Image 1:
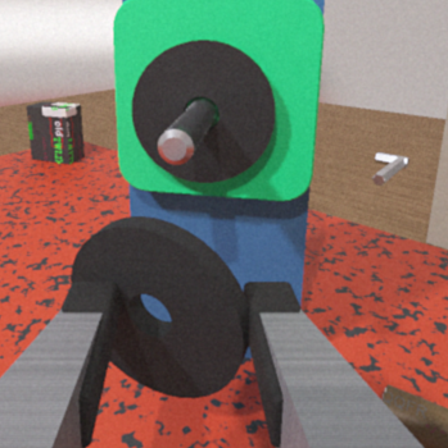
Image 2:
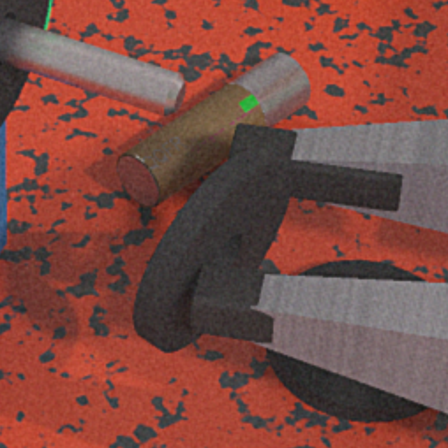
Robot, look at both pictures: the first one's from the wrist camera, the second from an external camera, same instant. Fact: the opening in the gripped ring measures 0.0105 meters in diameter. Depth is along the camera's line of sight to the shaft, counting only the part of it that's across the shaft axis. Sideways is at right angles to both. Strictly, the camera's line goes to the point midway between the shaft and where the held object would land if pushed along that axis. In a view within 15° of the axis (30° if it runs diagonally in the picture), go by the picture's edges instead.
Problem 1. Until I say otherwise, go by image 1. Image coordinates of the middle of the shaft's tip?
[174, 149]
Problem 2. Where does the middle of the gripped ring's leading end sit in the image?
[161, 301]
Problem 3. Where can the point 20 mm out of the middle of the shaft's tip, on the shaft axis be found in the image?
[148, 181]
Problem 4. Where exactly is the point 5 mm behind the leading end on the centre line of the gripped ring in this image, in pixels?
[149, 315]
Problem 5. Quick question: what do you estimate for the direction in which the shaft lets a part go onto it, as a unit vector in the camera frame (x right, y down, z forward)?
[0.21, -0.27, 0.94]
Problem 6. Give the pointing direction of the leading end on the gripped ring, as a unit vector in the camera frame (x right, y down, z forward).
[0.45, -0.31, 0.84]
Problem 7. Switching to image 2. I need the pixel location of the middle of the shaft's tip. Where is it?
[180, 97]
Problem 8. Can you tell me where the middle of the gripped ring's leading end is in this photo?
[202, 243]
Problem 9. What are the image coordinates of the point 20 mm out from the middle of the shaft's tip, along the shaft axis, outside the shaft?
[288, 132]
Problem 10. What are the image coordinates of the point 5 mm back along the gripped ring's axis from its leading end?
[223, 257]
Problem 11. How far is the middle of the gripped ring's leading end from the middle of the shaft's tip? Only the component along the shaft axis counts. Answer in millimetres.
7 mm
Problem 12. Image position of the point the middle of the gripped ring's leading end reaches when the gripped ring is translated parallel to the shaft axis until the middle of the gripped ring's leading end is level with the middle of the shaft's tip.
[166, 231]
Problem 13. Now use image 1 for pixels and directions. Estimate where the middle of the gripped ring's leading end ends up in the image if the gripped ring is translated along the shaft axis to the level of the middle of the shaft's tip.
[168, 282]
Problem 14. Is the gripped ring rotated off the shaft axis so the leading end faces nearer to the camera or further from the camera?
nearer
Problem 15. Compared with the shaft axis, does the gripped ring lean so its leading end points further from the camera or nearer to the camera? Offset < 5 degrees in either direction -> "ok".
nearer
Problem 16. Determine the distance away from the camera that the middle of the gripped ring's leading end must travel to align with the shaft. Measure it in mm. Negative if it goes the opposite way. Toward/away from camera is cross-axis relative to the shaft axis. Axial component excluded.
-30
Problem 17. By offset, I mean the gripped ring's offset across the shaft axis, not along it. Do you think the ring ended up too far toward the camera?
No
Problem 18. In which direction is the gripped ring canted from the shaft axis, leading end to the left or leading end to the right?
right
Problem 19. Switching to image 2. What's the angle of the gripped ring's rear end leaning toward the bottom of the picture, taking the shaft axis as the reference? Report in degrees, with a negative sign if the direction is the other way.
13
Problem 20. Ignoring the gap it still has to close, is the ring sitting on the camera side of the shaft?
No
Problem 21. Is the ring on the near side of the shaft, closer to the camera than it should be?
No
